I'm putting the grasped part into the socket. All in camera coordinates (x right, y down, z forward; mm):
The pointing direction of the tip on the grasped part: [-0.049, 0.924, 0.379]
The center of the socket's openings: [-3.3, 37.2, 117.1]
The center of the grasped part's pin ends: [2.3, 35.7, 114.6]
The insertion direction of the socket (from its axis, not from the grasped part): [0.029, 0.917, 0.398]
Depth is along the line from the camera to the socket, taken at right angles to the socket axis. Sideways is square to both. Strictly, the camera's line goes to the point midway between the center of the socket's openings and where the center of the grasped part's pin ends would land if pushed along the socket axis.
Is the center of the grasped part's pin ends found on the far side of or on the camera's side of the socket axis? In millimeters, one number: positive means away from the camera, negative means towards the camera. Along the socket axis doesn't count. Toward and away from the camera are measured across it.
-1.9

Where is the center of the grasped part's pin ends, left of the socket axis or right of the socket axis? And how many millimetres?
Right, 5.6 mm

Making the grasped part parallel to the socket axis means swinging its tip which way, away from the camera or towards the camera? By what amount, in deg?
Away, 1°

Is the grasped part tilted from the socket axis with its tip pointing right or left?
Left
